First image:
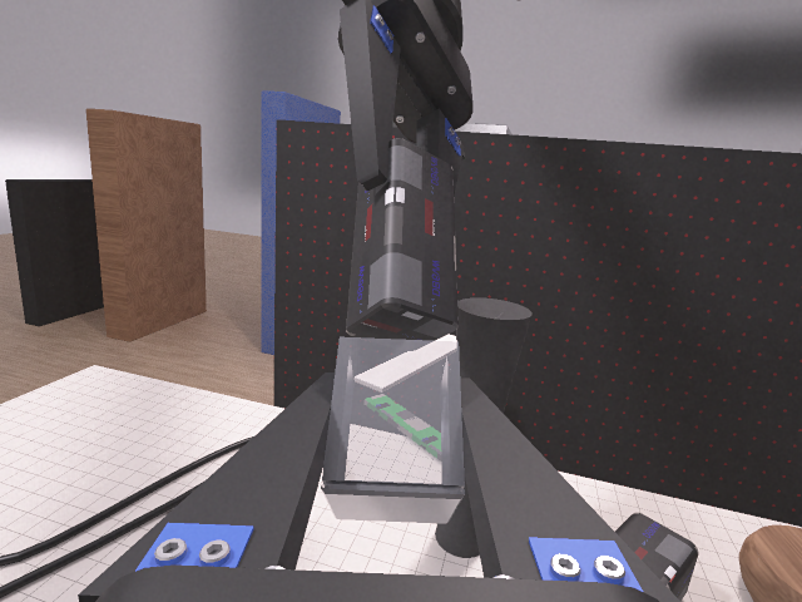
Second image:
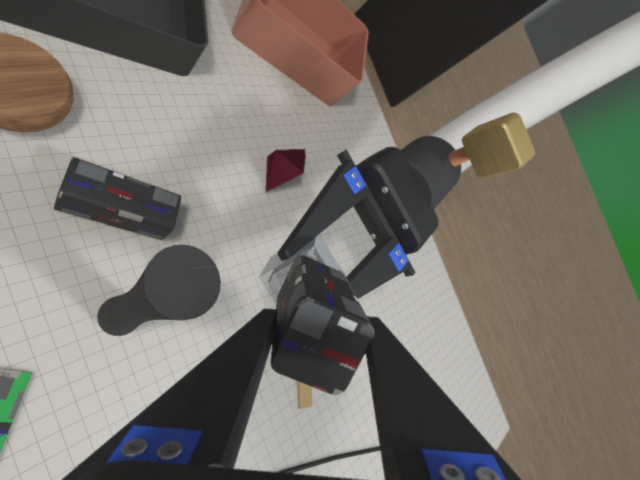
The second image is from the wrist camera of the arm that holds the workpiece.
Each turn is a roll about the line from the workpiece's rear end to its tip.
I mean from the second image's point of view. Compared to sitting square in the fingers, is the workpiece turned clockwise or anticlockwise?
Clockwise

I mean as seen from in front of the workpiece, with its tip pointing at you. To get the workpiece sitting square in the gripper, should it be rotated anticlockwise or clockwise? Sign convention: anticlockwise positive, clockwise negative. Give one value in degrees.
-21.7
